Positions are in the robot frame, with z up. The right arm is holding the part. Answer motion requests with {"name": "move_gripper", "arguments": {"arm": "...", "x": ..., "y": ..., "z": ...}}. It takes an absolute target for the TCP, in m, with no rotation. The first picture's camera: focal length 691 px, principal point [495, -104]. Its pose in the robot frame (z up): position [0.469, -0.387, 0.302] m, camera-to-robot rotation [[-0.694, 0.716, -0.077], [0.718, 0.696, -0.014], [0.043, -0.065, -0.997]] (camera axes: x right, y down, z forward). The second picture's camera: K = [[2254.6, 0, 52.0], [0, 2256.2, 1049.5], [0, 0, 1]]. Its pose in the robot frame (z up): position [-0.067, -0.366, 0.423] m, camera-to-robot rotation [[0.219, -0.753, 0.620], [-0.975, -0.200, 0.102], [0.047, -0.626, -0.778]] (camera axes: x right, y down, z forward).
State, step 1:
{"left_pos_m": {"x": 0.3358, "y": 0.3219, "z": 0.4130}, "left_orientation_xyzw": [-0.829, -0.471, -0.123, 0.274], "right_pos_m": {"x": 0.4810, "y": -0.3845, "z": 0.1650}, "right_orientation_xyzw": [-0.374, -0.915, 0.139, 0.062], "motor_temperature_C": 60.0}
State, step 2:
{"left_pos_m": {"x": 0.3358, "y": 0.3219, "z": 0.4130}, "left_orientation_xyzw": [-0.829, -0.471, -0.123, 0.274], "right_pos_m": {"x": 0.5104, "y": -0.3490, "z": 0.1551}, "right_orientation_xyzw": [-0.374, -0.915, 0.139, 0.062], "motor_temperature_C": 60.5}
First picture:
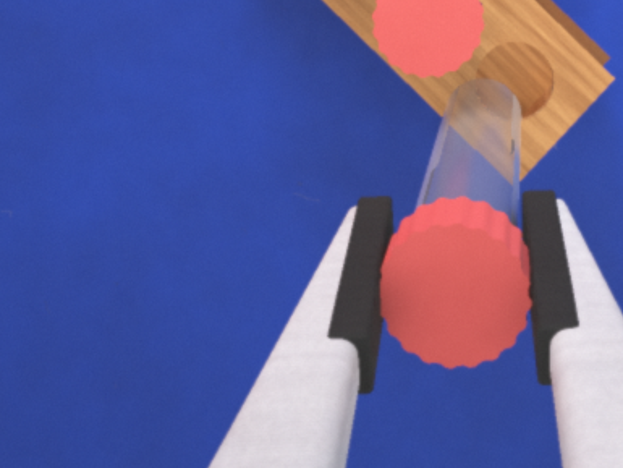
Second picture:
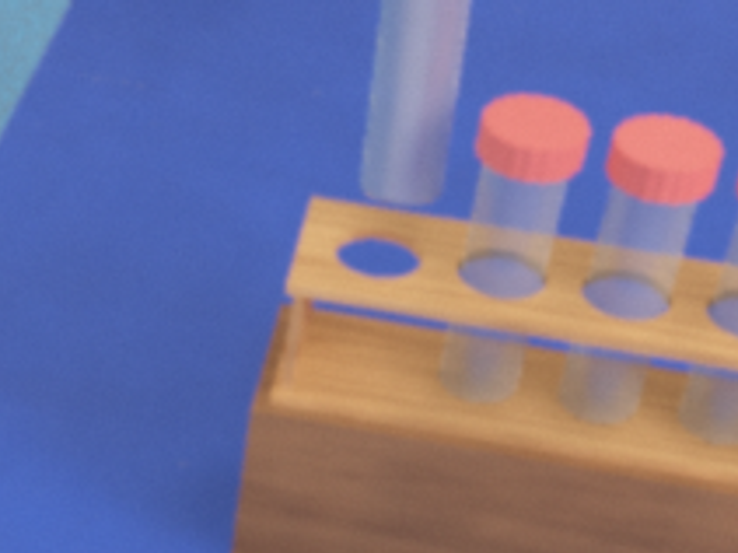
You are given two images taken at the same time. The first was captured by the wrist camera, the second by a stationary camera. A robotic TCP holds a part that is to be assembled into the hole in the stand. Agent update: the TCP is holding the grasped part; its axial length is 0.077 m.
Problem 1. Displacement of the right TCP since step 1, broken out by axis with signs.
{"x": 0.0294, "y": 0.0355, "z": -0.0099}

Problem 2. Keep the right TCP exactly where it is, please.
{"name": "move_gripper", "arguments": {"arm": "right", "x": 0.5104, "y": -0.3490, "z": 0.1551}}

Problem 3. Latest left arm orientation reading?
[-0.829, -0.471, -0.123, 0.274]
